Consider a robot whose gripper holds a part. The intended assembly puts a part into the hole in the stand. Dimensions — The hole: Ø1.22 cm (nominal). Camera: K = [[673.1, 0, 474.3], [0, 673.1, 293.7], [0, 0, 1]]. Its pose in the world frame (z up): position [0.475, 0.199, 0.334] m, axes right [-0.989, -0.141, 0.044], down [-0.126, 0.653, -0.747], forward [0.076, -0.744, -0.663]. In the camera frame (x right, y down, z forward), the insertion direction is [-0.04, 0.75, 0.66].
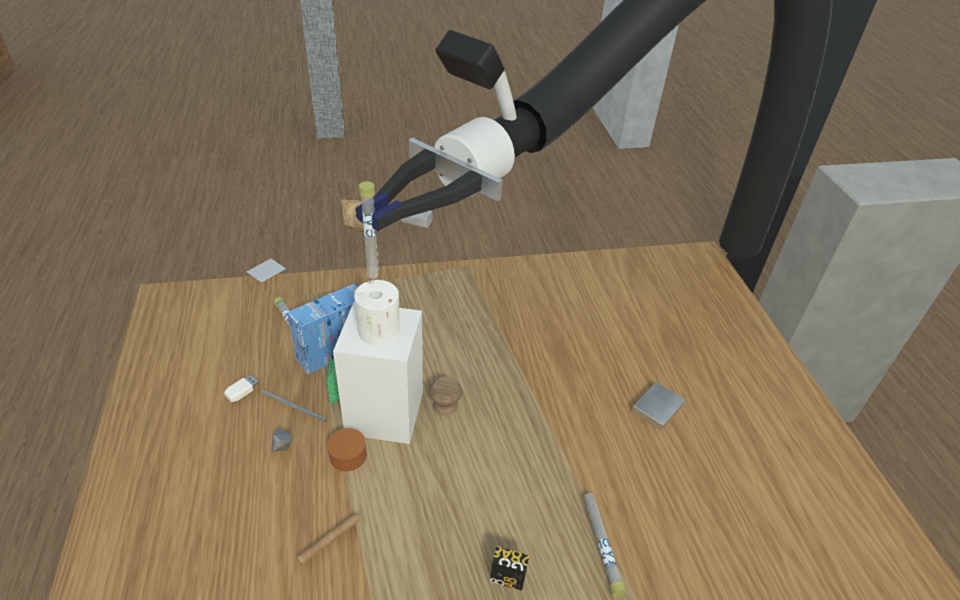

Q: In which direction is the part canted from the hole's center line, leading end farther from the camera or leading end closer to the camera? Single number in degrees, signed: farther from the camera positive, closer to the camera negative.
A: 0

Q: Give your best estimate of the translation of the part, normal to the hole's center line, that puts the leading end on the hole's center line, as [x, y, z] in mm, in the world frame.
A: [-5.1, 13.5, 0.0]

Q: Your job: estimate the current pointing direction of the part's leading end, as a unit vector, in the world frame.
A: [0.00, 0.00, -1.00]

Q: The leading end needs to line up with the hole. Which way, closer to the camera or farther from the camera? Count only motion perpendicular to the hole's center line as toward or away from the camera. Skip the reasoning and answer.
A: Closer

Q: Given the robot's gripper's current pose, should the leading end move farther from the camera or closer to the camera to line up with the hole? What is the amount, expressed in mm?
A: 14.4 mm closer

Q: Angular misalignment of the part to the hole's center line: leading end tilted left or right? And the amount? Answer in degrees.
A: 0°

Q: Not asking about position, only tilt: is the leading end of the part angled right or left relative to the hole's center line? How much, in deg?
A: 0°

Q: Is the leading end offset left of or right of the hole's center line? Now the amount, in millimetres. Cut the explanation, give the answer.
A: 0.8 mm left

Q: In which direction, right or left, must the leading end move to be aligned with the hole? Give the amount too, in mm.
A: 0.8 mm right
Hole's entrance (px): [375, 294]
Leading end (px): [373, 275]
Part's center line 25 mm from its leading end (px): [371, 253]
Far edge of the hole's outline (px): [375, 289]
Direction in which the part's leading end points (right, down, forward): [-0.04, 0.75, 0.66]
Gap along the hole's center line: 10.1 mm
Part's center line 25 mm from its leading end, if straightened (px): [371, 253]
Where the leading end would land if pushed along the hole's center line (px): [373, 283]
